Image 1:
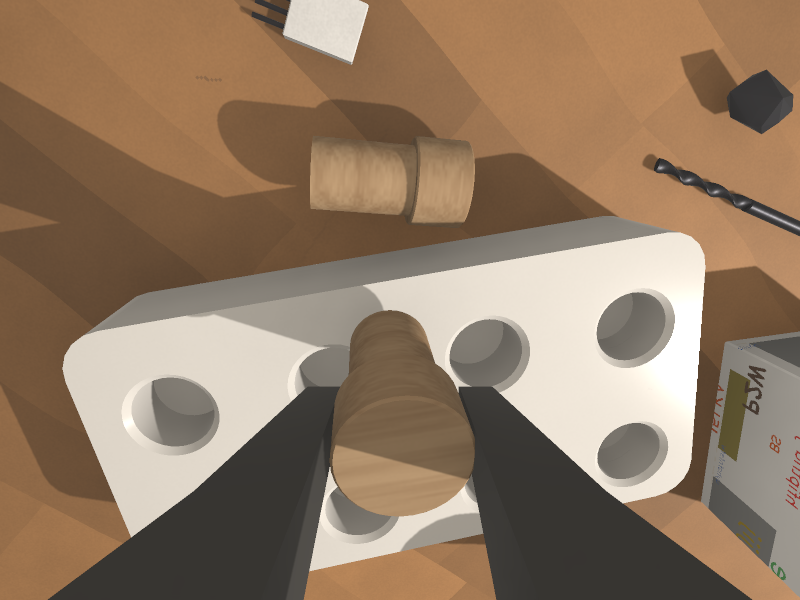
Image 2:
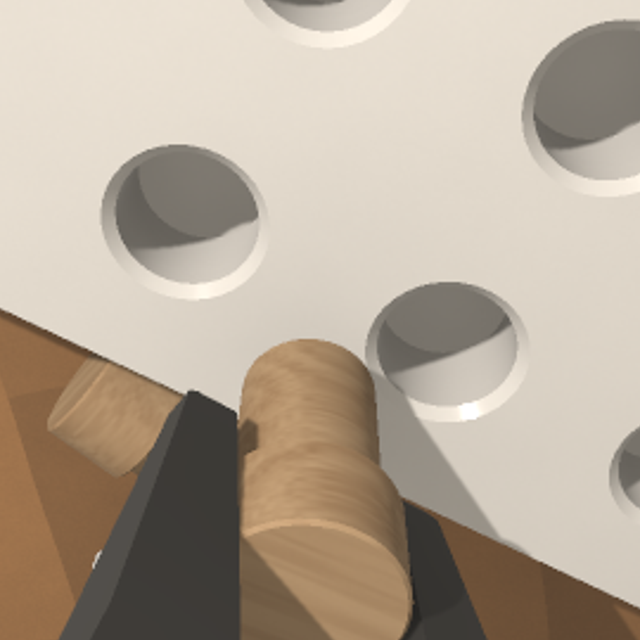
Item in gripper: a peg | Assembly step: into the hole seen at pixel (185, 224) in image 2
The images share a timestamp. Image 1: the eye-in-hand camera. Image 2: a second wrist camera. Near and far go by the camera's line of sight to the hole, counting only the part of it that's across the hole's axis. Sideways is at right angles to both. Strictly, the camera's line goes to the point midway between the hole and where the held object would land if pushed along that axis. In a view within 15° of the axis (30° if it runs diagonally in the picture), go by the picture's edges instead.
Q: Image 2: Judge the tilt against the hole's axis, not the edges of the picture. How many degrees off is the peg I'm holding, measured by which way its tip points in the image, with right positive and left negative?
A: -3.4°
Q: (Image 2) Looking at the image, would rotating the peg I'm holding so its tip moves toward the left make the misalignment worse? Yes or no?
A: Yes
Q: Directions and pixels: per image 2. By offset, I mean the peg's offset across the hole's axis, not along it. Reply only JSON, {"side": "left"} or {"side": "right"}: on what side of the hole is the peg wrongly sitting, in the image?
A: {"side": "right"}
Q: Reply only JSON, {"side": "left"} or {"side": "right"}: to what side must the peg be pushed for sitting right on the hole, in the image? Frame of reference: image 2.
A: {"side": "left"}
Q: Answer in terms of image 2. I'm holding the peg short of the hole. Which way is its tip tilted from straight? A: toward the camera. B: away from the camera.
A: B
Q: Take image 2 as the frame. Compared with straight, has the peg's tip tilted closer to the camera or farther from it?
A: Farther from the camera.
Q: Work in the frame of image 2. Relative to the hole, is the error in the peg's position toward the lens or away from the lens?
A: Away from the lens
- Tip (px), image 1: [389, 346]
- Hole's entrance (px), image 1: [487, 356]
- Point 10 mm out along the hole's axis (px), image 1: [499, 373]
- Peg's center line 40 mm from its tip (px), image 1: [402, 449]
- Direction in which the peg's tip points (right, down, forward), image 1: [-0.08, -0.35, 0.93]
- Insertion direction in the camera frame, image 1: [-0.12, -0.31, 0.94]
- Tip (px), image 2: [308, 396]
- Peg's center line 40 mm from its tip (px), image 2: [303, 589]
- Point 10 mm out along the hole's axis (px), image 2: [172, 255]
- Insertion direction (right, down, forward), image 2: [0.08, -0.46, 0.89]
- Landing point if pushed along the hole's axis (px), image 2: [312, 367]
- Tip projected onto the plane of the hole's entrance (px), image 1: [386, 334]
